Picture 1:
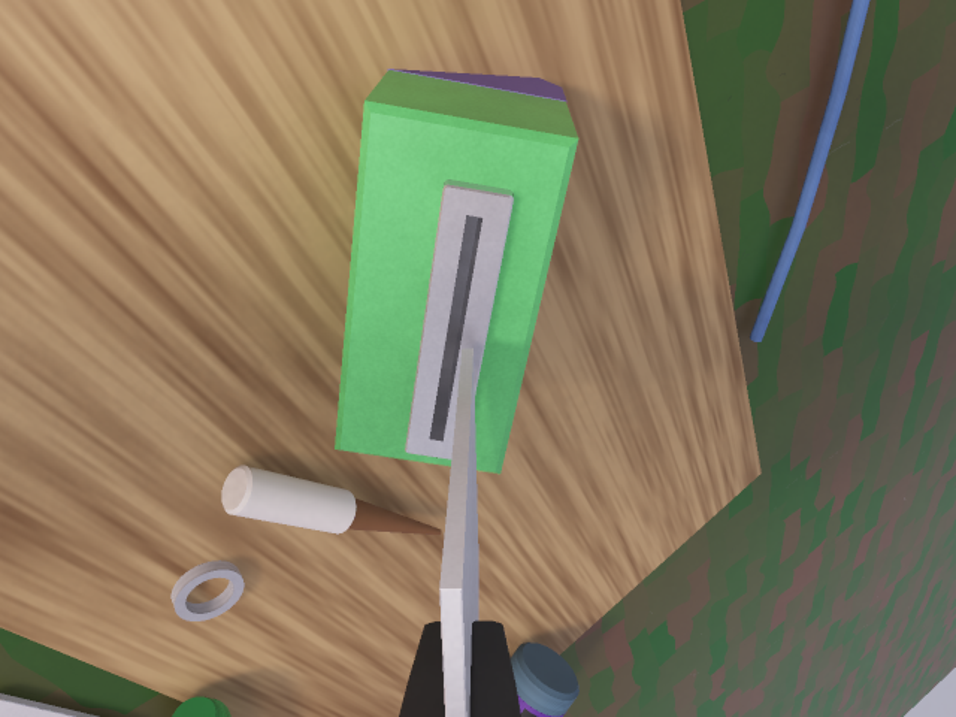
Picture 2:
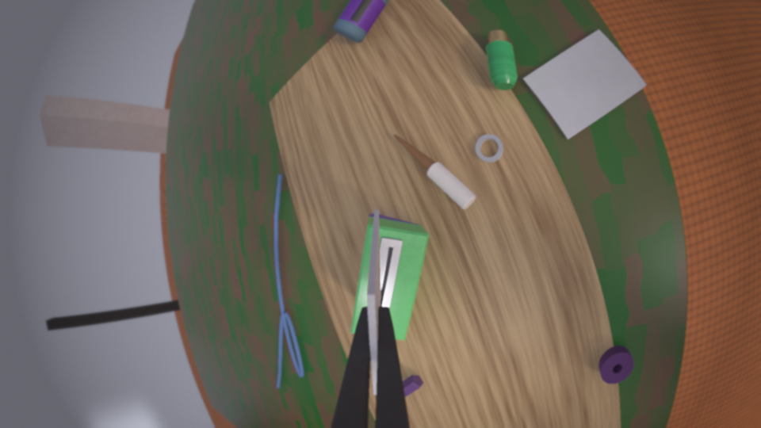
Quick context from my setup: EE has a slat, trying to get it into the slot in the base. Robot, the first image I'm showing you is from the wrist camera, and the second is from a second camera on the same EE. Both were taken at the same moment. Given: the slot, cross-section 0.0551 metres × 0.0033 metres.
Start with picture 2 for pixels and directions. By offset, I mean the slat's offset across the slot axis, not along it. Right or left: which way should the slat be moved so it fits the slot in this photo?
right

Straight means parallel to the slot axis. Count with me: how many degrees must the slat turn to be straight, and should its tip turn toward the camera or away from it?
11.3 degrees, away from the camera.

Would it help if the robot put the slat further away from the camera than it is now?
Yes

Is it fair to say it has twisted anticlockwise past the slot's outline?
Yes

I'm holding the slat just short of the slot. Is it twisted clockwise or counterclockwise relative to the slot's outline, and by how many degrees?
Counterclockwise, 10.9 degrees.

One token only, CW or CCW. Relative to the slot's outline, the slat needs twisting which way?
CW

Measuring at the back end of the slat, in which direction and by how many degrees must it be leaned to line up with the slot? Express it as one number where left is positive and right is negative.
-1.7°

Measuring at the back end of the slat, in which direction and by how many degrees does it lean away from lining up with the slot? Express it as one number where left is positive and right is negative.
+1.7°

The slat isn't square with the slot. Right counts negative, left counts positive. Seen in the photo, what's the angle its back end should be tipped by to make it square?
-1.7°
